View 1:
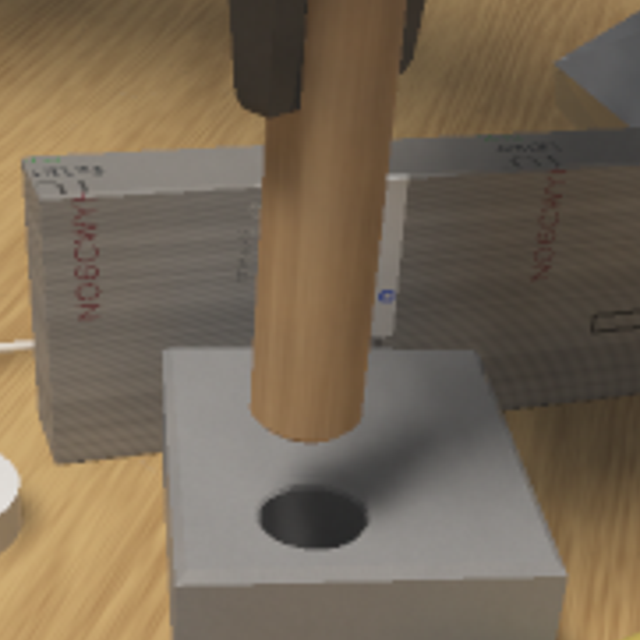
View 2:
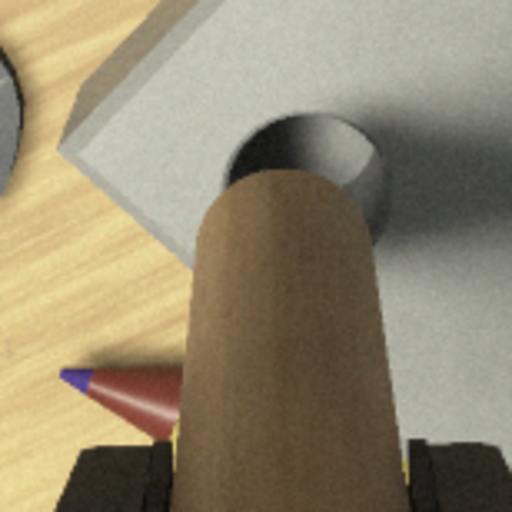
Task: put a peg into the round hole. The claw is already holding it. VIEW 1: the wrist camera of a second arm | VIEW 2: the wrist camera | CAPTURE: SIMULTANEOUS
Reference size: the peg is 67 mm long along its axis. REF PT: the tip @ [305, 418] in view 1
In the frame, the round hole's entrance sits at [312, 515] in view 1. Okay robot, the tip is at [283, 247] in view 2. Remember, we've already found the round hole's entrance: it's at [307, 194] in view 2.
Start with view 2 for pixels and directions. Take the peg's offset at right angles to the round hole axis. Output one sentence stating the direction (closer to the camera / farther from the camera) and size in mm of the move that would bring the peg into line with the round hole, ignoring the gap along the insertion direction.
Move it 0.6 mm farther from the camera.
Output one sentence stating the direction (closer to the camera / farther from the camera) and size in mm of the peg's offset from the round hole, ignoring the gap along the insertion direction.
The peg is 0.6 mm closer to the camera.
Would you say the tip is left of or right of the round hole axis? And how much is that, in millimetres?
Left, 2.3 mm
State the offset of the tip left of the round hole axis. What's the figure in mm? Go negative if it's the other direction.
2.3
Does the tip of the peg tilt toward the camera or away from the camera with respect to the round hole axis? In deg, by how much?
Toward, 1°
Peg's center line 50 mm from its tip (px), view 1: [334, 62]
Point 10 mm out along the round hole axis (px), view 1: [316, 459]
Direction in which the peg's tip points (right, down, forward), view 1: [-0.12, 0.80, 0.59]
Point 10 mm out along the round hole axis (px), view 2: [308, 226]
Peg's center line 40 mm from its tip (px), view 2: [288, 442]
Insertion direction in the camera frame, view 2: [0.00, -0.23, 0.97]
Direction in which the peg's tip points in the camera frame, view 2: [-0.01, -0.25, 0.97]
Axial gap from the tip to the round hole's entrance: 17.6 mm
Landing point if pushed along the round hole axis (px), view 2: [283, 188]
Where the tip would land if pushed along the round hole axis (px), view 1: [299, 520]
